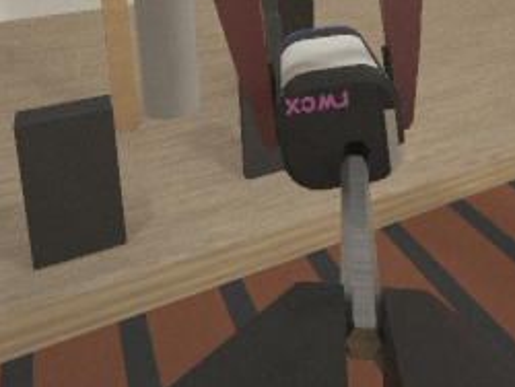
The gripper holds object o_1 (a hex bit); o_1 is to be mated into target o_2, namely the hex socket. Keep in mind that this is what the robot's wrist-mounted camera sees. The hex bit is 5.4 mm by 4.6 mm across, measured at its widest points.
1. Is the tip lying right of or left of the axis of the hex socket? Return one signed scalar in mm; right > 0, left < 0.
-1.0
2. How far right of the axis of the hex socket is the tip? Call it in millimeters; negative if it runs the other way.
-1.0
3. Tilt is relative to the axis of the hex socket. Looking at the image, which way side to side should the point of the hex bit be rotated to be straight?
Left
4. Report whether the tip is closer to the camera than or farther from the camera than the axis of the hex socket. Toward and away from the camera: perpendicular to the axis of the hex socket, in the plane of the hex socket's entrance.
farther
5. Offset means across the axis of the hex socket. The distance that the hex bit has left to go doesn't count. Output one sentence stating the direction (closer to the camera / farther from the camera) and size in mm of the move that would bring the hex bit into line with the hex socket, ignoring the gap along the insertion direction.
Move it 1.6 mm closer to the camera.
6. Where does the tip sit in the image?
(354, 165)
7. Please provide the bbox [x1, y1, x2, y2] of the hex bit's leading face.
[341, 154, 366, 177]
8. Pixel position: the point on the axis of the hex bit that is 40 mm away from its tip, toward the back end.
(361, 301)
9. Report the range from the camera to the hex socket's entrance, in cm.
12.2 cm
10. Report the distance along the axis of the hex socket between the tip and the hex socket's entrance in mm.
1.6 mm
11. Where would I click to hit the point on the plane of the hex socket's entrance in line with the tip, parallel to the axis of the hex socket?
(353, 162)
